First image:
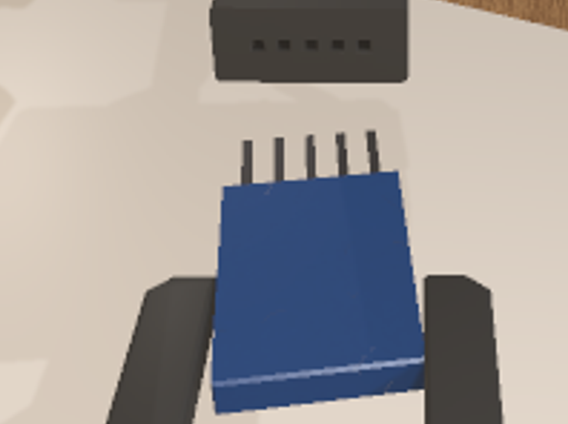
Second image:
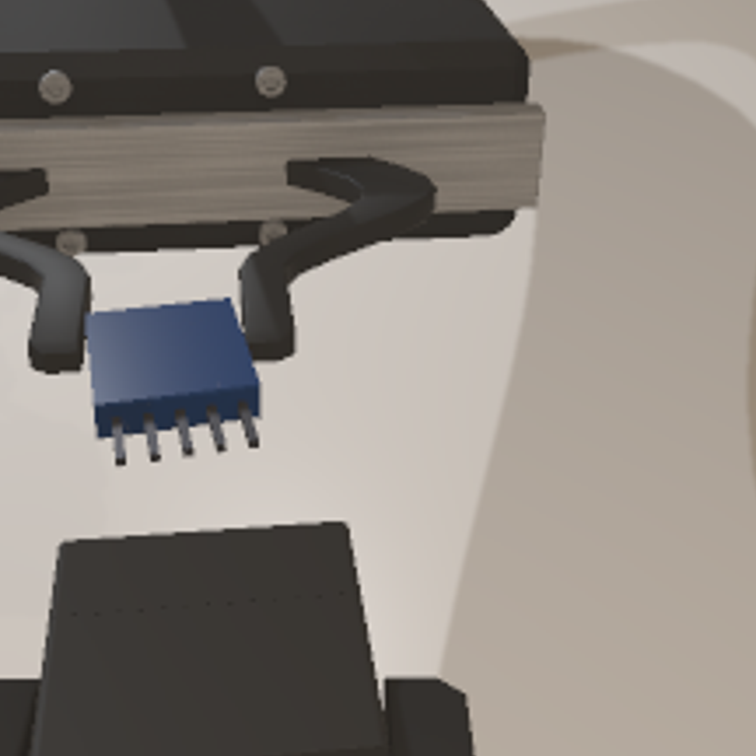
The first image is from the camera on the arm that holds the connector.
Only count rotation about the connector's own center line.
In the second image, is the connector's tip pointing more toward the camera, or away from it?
toward
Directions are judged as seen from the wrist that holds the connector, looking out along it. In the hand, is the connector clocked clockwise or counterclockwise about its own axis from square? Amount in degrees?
0 deg
